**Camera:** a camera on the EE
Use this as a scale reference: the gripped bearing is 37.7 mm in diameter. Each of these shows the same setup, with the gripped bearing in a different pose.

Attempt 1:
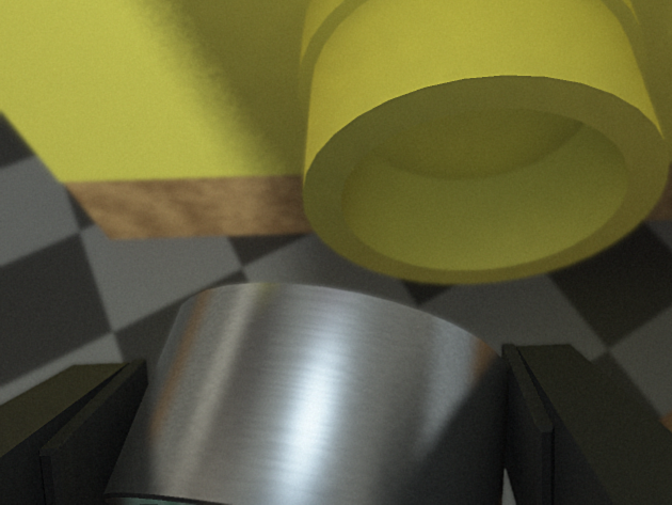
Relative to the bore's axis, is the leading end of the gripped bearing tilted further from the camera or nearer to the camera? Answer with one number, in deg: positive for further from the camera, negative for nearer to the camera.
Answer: 0
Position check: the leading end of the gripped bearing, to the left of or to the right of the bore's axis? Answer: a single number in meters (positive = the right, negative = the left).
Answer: -0.0182
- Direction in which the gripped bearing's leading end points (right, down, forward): [0.14, -0.80, 0.58]

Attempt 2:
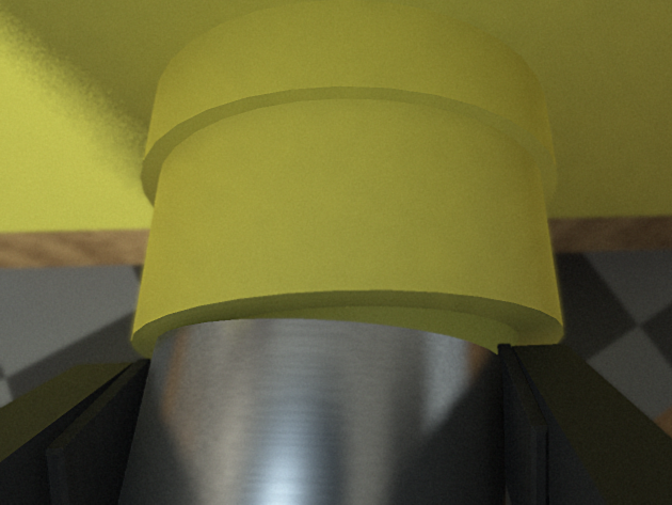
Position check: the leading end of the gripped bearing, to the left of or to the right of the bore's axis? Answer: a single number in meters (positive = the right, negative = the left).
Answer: -0.0025
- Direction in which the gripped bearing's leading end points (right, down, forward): [0.03, -0.89, 0.46]

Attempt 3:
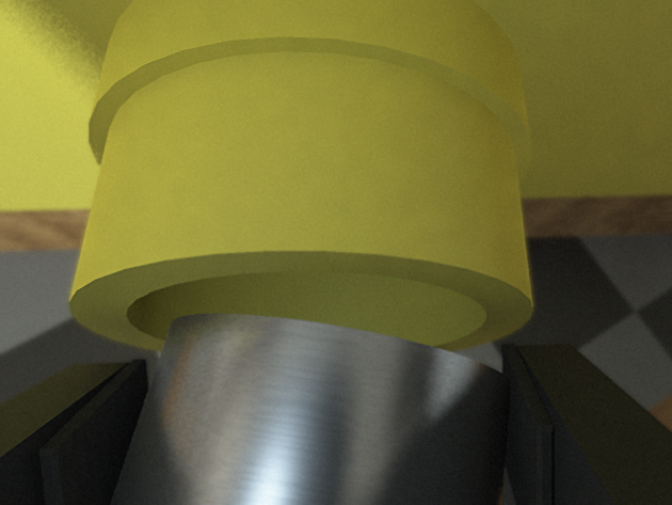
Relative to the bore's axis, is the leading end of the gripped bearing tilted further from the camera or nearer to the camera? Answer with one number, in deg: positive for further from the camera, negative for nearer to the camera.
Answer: -2
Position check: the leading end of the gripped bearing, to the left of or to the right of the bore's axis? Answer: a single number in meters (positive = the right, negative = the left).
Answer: 0.0033
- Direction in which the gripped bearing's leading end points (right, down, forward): [0.15, -0.89, 0.44]

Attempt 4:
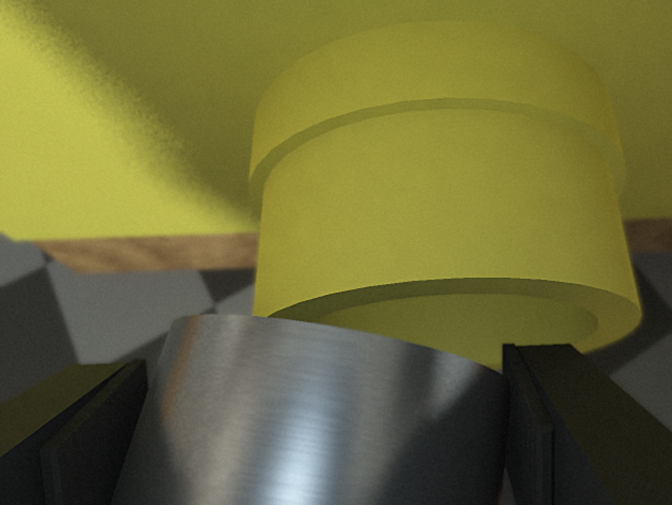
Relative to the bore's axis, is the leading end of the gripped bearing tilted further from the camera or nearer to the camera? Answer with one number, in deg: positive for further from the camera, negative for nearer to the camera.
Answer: -2
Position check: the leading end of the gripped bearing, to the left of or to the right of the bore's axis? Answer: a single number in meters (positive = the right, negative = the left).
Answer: -0.0123
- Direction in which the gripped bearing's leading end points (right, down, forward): [0.15, -0.89, 0.43]

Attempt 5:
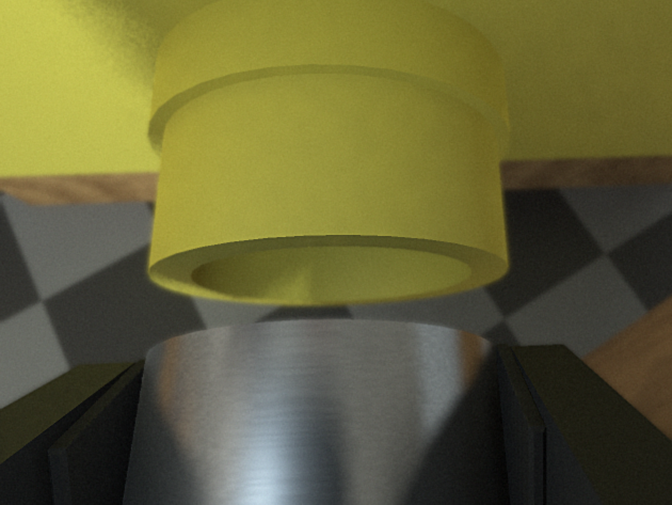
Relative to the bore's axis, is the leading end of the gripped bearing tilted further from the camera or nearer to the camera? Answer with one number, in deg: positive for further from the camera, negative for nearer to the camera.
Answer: 7
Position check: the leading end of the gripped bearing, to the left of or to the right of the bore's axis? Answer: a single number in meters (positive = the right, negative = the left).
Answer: -0.0009
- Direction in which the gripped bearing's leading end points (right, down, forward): [-0.04, -0.89, 0.45]

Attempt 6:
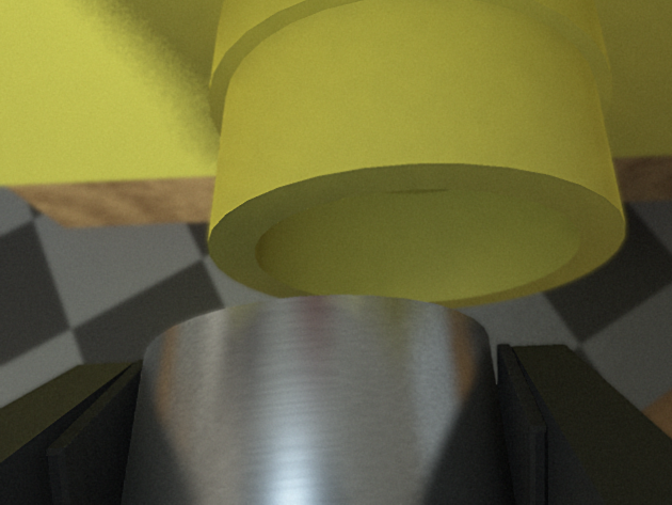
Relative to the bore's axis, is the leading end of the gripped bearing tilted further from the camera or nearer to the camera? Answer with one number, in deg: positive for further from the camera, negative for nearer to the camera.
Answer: 6
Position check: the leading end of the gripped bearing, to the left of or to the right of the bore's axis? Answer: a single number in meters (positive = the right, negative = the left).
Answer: -0.0111
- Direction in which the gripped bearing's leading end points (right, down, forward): [-0.10, -0.83, 0.54]

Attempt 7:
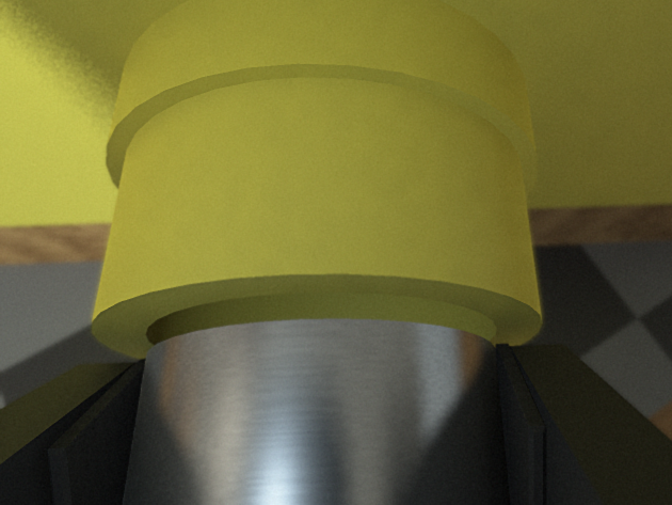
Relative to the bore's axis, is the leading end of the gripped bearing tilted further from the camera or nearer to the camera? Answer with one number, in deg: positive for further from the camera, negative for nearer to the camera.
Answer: 0
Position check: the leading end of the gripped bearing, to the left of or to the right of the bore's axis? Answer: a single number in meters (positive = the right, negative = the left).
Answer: 0.0000
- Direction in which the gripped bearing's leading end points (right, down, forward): [-0.04, -0.89, 0.45]

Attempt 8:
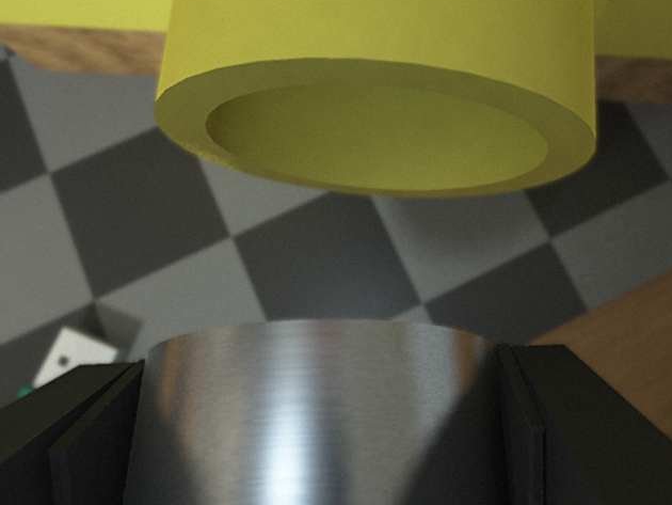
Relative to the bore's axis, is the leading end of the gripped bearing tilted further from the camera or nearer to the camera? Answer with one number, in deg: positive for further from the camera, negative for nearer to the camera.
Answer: 13
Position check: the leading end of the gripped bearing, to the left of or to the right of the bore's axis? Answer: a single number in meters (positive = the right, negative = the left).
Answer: -0.0039
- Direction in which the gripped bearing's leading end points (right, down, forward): [-0.04, -0.89, 0.45]
